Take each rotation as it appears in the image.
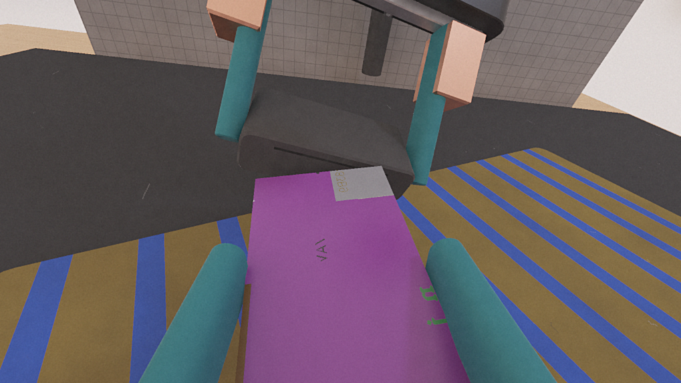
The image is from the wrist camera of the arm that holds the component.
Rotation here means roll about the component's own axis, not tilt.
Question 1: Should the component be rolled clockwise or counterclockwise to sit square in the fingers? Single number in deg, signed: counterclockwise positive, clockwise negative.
-1.0
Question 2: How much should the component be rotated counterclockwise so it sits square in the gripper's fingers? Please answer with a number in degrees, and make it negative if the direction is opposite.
-1.0
